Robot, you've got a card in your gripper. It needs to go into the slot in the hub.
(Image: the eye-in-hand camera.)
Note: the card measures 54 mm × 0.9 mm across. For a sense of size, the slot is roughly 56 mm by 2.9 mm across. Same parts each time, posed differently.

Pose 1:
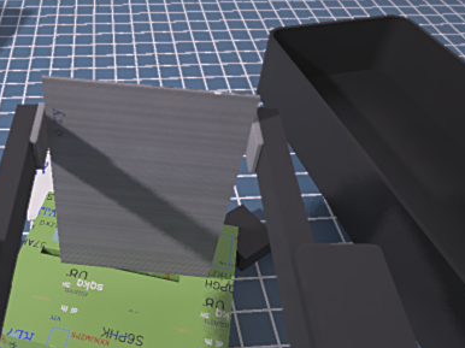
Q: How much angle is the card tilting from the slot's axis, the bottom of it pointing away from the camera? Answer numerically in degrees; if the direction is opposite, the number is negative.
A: 1

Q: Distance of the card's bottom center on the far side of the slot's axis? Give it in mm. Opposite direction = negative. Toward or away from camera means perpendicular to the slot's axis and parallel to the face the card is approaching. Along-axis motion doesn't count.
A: -8

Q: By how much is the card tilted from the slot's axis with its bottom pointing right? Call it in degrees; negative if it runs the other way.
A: -3
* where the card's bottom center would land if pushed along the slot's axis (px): (134, 281)
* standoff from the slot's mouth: 9 mm

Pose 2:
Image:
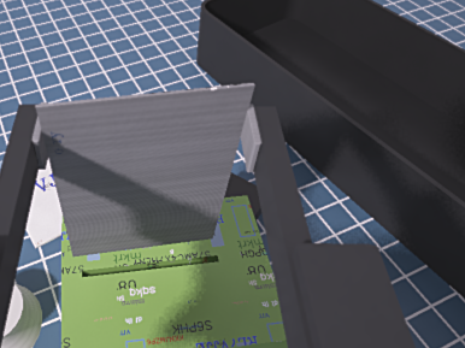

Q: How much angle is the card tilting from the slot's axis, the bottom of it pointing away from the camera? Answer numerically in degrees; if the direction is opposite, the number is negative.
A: 5

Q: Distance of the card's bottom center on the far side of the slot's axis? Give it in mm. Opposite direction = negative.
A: 0

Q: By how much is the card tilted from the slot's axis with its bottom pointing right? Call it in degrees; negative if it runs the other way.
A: -1
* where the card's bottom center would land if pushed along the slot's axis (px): (144, 266)
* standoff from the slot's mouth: 16 mm

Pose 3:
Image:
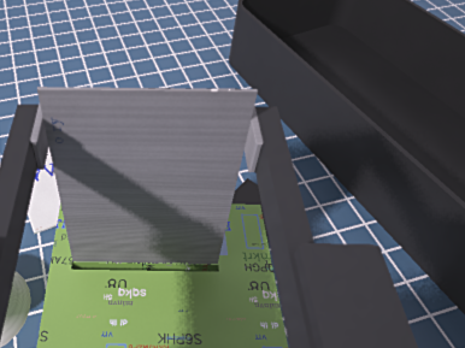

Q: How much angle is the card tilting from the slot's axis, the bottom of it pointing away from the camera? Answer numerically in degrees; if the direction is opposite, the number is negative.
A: 0

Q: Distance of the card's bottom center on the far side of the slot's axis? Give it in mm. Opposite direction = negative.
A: 0

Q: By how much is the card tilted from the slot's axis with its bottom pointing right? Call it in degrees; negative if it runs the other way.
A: 0
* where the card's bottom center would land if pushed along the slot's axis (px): (145, 267)
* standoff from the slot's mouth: 4 mm

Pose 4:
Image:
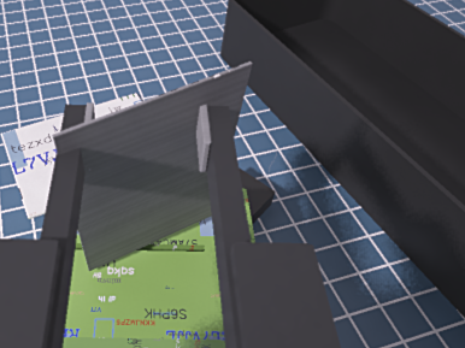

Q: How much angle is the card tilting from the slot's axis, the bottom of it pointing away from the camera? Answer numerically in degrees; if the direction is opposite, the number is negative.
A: 7

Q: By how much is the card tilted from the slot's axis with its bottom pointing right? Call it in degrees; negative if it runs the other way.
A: 1
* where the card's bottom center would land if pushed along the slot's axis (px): (153, 247)
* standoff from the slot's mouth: 5 mm

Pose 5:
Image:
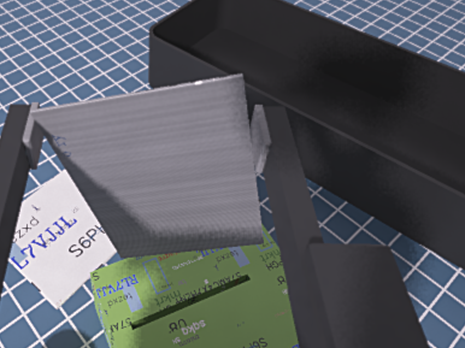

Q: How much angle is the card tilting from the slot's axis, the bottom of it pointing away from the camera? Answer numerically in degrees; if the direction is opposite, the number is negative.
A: 6

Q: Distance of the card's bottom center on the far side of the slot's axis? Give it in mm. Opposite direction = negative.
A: 2

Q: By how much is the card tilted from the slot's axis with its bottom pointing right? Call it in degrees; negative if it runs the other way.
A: 13
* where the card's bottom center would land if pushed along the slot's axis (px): (184, 293)
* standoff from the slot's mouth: 36 mm

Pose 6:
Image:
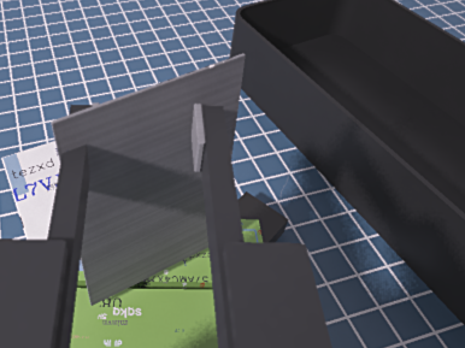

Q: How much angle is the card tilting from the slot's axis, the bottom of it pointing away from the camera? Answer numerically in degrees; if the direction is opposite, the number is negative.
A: -2

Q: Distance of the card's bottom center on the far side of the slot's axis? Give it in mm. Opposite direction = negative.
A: 3

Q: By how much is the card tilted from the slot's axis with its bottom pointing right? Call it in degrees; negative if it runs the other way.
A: 1
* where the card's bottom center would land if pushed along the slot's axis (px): (158, 278)
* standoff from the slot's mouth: 6 mm

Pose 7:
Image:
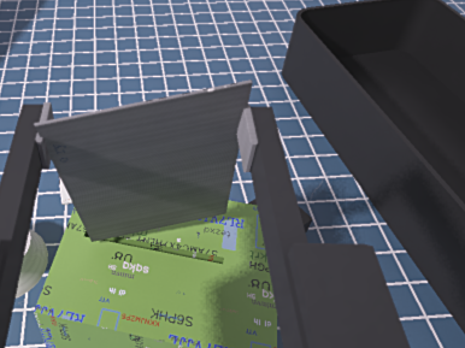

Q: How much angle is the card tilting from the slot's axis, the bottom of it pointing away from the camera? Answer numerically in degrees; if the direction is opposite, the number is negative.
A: 13

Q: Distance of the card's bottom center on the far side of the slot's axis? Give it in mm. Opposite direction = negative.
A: 6

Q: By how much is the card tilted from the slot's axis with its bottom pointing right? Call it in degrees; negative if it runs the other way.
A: 4
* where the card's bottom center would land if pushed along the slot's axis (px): (158, 235)
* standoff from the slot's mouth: 6 mm

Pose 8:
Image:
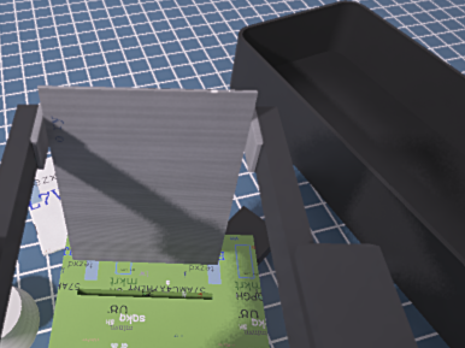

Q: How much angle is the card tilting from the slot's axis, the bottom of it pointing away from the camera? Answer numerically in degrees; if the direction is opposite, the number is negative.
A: 0

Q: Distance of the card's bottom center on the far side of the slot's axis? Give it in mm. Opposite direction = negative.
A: 0

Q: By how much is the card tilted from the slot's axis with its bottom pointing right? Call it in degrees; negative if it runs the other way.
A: 0
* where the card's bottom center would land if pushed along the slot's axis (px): (145, 294)
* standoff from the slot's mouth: 27 mm
